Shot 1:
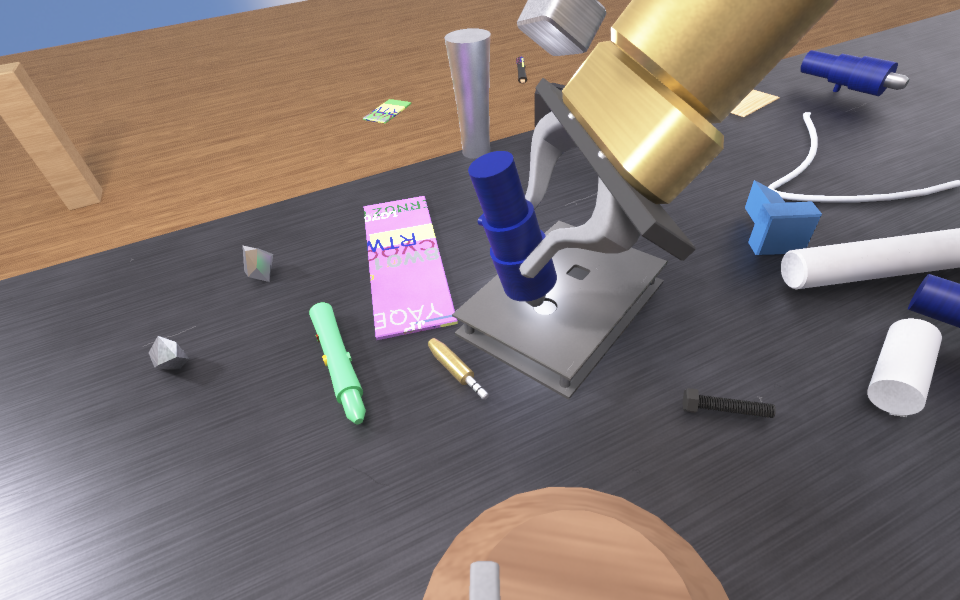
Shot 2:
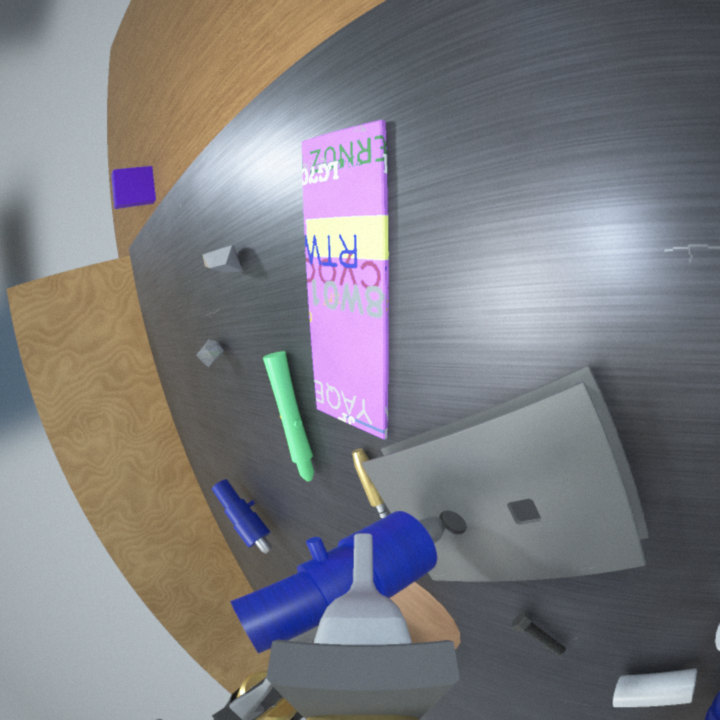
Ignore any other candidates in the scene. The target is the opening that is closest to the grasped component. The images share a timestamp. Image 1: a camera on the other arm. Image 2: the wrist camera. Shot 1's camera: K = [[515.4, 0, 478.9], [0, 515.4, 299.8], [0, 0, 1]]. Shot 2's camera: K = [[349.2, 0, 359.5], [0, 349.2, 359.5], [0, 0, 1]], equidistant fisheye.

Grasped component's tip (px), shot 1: (536, 301)
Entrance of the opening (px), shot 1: (545, 306)
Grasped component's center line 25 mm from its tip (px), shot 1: (523, 263)
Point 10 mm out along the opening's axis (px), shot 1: (545, 290)
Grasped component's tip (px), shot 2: (437, 524)
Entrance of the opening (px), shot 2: (452, 522)
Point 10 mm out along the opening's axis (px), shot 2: (439, 539)
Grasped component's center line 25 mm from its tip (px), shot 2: (386, 557)
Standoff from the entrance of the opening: 4.0 mm
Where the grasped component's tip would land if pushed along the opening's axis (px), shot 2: (443, 518)
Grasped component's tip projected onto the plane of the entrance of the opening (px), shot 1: (536, 307)
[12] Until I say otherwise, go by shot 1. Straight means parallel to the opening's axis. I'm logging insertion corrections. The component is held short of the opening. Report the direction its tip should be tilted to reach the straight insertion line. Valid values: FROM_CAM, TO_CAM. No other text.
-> TO_CAM
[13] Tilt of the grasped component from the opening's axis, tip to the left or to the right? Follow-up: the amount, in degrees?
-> 13.6° right
